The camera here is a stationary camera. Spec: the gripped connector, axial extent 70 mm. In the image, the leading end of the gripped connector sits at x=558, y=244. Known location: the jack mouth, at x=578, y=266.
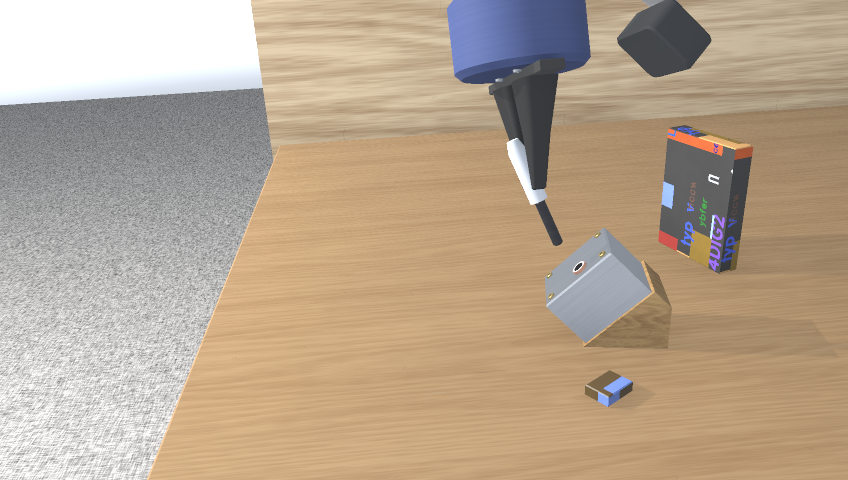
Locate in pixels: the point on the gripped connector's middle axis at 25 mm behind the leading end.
x=542, y=207

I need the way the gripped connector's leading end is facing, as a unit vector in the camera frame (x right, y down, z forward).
[0.43, 0.89, 0.18]

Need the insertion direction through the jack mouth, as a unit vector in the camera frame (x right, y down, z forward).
[0.73, 0.66, 0.20]

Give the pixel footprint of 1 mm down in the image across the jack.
1.6

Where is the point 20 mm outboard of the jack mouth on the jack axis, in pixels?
x=556, y=245

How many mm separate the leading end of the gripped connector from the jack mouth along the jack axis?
19.3 mm

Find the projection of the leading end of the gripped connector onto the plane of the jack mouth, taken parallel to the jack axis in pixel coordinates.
x=580, y=264

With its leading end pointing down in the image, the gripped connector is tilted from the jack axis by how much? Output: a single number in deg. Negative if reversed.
21.5

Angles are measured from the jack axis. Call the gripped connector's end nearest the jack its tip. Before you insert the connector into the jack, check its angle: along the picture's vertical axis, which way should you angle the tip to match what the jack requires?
Up
